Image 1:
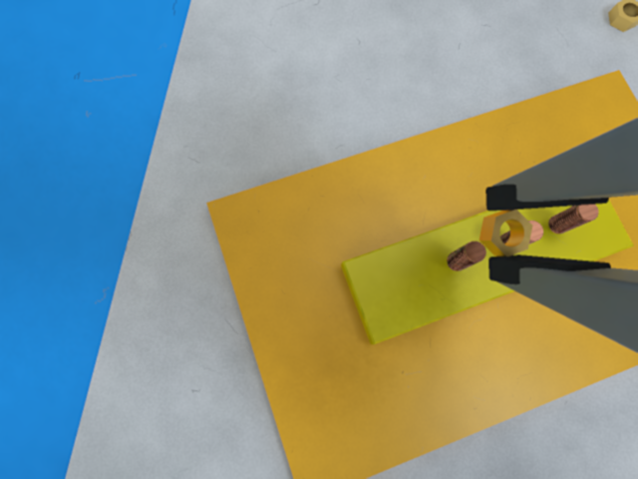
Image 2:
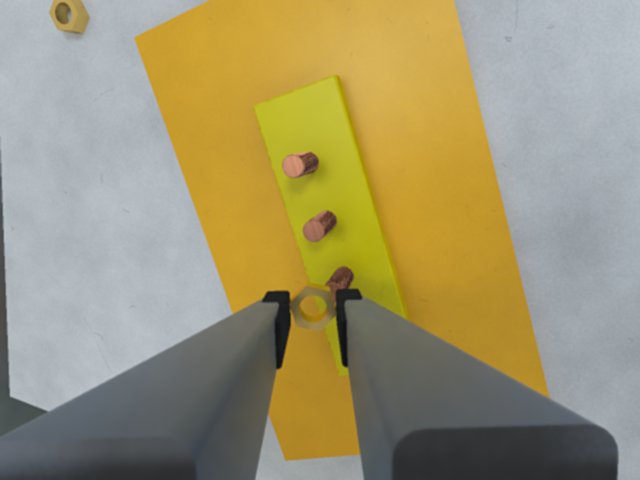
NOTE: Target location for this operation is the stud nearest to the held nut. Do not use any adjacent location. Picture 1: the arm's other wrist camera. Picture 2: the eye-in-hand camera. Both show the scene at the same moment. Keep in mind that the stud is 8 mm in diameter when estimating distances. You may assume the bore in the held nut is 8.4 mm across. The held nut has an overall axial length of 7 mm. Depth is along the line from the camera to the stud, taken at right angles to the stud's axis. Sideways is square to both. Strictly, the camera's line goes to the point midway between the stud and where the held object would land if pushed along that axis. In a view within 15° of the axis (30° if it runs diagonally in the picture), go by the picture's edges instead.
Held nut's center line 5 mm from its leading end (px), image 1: (508, 233)
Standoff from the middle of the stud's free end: 14.8 mm
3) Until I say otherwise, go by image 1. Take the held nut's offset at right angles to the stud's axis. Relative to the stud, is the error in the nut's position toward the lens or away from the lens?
Away from the lens
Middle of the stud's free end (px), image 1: (475, 251)
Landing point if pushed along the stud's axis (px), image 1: (479, 243)
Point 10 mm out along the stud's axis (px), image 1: (487, 244)
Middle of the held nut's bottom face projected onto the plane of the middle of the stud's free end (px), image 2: (325, 287)
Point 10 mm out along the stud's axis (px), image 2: (325, 303)
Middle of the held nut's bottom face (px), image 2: (313, 303)
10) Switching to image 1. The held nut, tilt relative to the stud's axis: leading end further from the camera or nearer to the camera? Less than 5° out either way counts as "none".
none
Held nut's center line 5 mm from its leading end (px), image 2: (313, 307)
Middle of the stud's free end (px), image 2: (332, 293)
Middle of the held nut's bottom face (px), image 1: (498, 232)
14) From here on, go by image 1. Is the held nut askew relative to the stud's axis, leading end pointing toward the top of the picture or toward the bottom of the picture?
Up
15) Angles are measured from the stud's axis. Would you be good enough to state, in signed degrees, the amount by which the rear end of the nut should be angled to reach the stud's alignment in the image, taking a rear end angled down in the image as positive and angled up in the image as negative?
-17°
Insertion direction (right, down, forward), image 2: [0.26, -0.24, 0.94]
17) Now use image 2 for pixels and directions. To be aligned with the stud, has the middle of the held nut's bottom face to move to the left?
No
